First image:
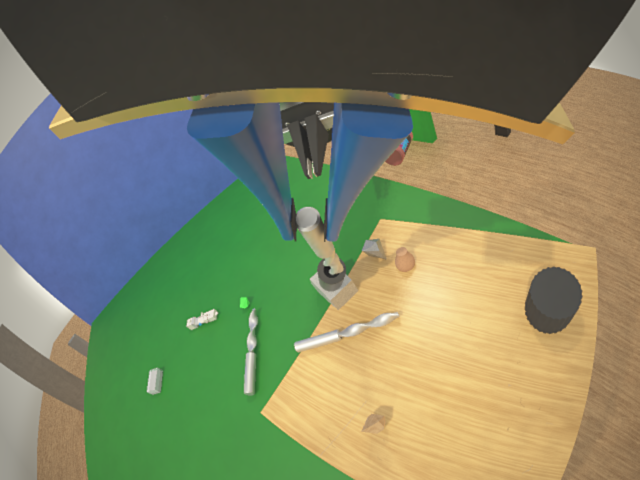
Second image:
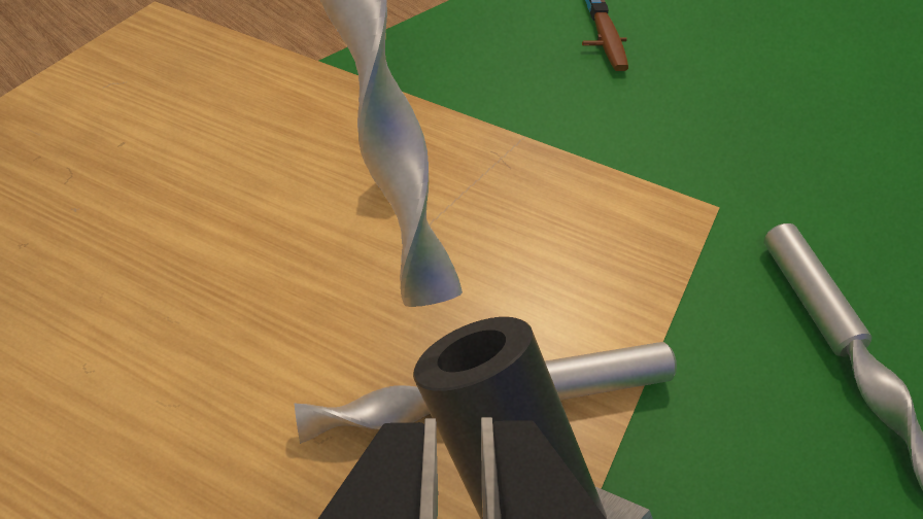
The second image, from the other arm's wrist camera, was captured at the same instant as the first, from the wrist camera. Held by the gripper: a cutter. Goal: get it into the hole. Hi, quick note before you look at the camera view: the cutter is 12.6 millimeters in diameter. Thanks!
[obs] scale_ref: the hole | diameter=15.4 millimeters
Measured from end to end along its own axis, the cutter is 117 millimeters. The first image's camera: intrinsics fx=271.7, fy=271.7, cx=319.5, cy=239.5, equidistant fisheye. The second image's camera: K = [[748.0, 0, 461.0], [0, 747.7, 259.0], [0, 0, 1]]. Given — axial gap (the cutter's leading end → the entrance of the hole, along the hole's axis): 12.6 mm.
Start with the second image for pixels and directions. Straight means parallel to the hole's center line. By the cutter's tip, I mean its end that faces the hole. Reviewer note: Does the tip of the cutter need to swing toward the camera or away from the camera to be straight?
The tip needs to swing 3° toward the camera.
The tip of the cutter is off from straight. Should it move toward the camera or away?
toward
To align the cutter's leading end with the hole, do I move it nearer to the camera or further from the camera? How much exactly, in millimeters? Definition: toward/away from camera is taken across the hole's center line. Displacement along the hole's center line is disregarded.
3.9 mm nearer
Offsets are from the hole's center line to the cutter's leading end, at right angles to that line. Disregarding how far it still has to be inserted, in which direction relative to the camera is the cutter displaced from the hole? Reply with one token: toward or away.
away
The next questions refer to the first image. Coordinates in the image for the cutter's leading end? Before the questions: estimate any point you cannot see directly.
(336, 270)
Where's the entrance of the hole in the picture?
(331, 269)
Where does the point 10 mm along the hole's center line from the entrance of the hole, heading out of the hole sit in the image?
(331, 267)
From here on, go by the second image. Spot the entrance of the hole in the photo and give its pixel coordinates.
(471, 350)
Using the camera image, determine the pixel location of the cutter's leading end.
(433, 298)
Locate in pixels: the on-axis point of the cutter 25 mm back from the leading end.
(403, 185)
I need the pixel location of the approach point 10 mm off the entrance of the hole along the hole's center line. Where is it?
(453, 309)
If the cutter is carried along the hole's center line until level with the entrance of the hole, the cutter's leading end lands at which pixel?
(455, 348)
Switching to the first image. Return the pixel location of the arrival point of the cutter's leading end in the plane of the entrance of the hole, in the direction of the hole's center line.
(335, 273)
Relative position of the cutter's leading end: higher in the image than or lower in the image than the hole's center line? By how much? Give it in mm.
3.0 mm lower
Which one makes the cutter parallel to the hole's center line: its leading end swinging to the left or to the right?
Left
